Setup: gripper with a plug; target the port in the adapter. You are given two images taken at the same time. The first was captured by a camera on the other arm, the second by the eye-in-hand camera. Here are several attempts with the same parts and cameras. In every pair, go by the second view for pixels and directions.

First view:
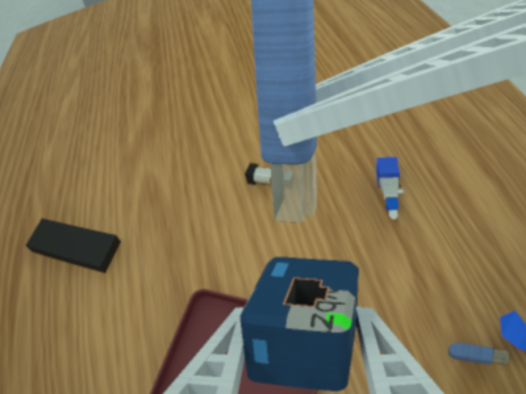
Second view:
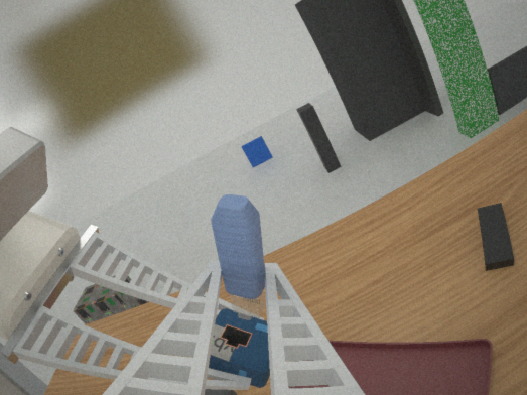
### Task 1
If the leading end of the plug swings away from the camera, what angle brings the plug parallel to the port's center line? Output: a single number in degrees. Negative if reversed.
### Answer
2
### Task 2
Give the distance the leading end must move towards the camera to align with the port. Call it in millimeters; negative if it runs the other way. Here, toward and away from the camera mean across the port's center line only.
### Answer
1.2
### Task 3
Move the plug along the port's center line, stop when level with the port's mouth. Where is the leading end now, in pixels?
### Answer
(247, 333)
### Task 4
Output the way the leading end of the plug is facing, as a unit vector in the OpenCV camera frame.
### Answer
[0.12, 0.87, 0.47]

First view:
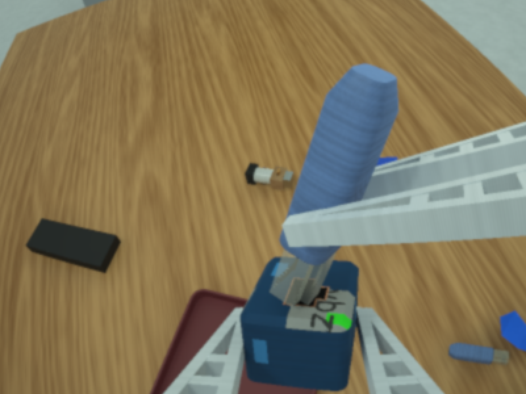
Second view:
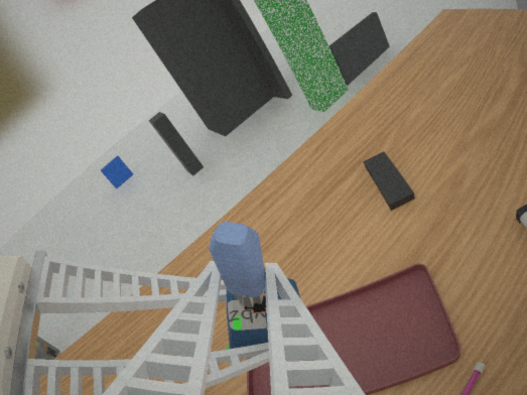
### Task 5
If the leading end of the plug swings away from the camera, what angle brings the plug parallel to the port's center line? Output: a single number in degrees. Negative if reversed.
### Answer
-21
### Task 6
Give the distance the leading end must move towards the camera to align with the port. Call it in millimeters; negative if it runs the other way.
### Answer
1.1
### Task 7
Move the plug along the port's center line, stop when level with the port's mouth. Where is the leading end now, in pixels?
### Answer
(249, 299)
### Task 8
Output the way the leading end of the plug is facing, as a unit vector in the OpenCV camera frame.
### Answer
[0.13, 0.65, 0.74]

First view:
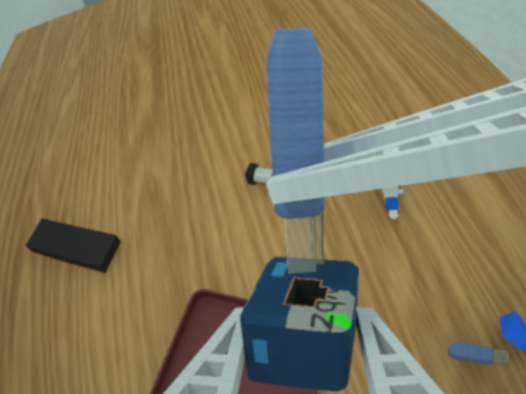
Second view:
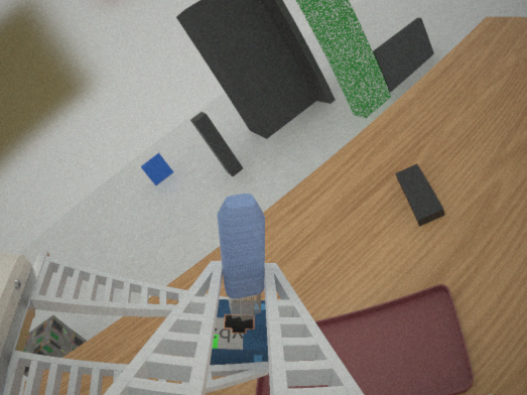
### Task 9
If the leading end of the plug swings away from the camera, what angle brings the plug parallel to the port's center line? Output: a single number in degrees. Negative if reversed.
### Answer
0
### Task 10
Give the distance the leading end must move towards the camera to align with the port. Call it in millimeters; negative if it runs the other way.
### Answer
1.0
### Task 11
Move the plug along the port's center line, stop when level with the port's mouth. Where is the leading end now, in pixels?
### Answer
(244, 320)
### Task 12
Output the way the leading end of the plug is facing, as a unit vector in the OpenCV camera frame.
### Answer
[0.05, 0.88, 0.47]
